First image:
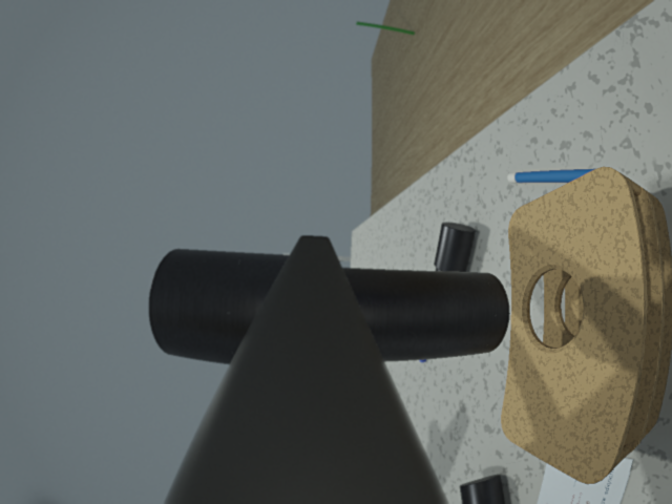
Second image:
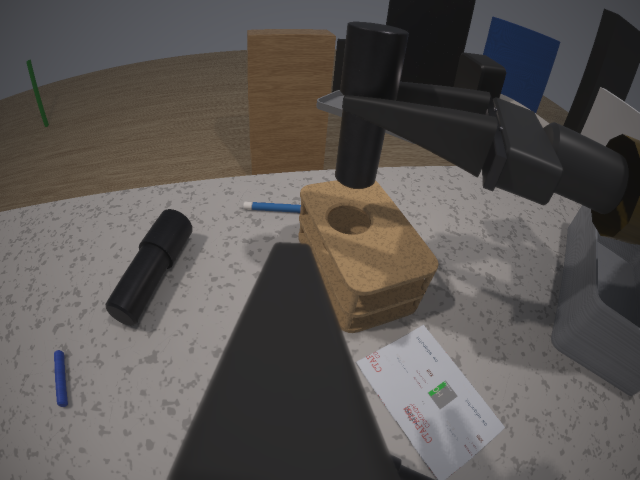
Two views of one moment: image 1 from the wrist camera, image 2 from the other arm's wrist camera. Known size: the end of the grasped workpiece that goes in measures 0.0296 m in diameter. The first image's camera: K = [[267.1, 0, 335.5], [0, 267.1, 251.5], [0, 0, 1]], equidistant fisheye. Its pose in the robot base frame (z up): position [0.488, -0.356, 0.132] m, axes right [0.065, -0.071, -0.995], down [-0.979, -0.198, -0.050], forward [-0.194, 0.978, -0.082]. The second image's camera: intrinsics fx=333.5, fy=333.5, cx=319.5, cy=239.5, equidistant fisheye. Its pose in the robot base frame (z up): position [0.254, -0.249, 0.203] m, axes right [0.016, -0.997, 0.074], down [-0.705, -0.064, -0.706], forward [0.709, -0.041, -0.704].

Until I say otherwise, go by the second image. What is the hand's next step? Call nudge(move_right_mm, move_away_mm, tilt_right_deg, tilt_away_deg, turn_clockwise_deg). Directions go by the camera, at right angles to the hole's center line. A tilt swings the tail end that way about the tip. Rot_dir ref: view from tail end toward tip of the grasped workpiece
nudge(1.1, -0.3, 0, 0, 0)
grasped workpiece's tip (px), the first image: (487, 312)
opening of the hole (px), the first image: (550, 309)
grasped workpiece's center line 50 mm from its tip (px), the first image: (354, 315)
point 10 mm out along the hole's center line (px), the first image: (536, 310)
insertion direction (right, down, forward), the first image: [1.00, 0.05, 0.08]
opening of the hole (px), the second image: (349, 217)
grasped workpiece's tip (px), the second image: (354, 178)
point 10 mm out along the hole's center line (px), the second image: (351, 207)
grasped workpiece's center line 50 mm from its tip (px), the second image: (365, 115)
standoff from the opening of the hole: 36.9 mm
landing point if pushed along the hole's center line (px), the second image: (348, 217)
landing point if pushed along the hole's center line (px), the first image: (549, 307)
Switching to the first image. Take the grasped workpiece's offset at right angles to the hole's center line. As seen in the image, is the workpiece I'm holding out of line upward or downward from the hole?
upward
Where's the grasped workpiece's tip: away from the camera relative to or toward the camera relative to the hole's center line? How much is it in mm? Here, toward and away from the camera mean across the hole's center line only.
away, 0.7 mm
